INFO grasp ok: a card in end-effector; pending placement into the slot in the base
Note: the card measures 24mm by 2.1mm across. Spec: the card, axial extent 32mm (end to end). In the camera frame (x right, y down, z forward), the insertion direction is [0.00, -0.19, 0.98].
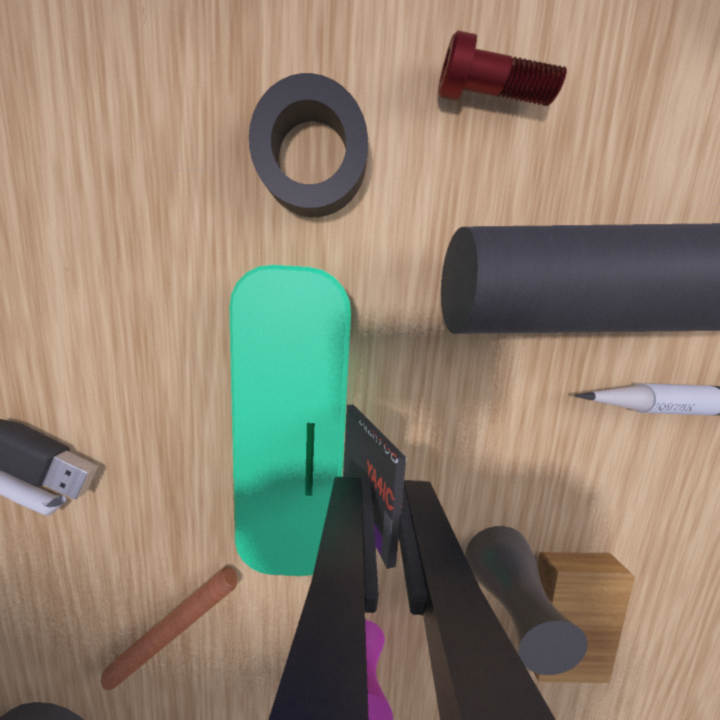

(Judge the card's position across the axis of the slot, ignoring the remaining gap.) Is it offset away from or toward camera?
Toward
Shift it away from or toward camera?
Away
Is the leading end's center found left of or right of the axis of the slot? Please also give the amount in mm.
10.5 mm right
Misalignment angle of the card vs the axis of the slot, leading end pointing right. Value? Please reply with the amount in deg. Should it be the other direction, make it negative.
-18
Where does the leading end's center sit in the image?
(347, 443)
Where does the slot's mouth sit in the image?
(309, 460)
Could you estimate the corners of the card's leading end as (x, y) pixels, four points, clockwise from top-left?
(346, 404), (353, 404), (349, 479), (342, 480)
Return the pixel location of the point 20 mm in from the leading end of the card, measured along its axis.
(373, 480)
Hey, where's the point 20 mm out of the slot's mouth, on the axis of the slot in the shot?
(297, 503)
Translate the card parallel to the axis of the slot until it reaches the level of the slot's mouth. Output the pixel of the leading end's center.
(347, 440)
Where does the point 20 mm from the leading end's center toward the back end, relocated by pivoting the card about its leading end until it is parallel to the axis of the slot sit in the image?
(346, 483)
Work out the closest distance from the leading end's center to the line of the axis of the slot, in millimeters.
13.4
